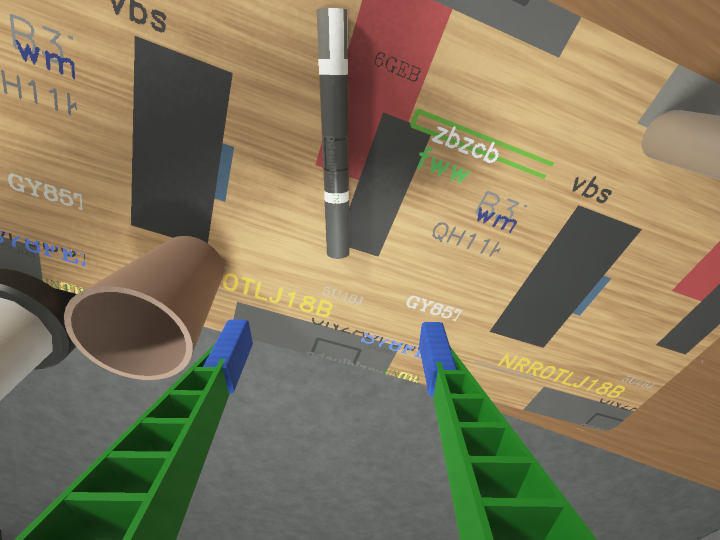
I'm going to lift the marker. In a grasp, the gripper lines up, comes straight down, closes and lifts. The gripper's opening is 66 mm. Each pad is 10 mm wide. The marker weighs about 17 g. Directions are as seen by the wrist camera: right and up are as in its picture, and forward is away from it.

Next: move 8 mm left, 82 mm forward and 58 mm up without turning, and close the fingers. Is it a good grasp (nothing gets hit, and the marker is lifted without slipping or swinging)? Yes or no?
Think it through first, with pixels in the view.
Open fingertips: (279, 216) and (385, 217)
Their height above the table: 24 mm
Way in: clear.
Between the pads: nothing. They close 8 mm short of it.
Answer: No
